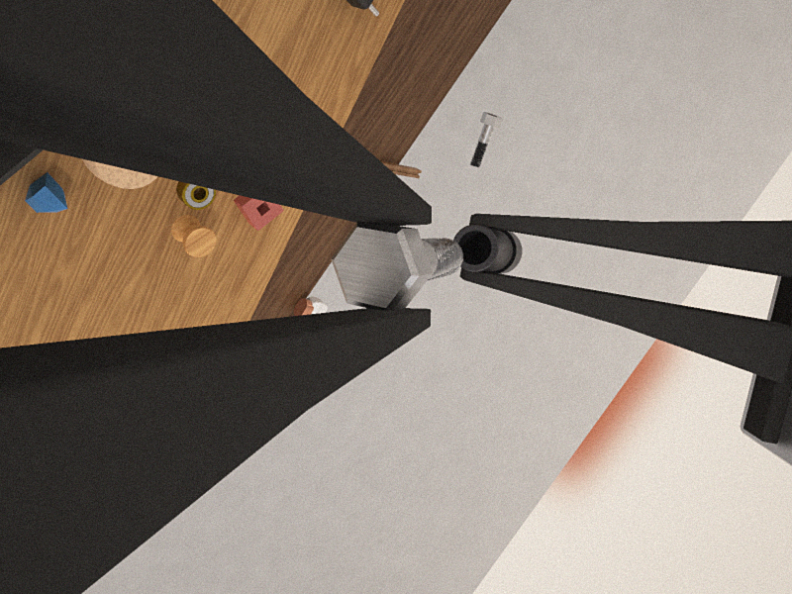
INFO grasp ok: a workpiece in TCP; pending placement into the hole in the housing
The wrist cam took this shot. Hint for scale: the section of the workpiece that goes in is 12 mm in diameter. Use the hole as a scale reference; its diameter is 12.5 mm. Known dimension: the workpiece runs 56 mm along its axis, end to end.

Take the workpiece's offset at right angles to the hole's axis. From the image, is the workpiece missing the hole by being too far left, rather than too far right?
Yes
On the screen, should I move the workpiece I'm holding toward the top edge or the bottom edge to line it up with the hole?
top
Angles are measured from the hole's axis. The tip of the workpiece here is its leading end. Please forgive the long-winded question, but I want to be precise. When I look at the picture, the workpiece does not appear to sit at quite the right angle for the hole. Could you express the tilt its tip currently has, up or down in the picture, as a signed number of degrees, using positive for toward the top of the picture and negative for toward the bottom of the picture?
+3.4°
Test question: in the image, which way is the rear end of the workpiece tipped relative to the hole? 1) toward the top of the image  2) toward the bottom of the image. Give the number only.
2
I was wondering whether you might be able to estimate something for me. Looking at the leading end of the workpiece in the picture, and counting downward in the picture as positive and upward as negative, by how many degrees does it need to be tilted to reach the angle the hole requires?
+3.4°
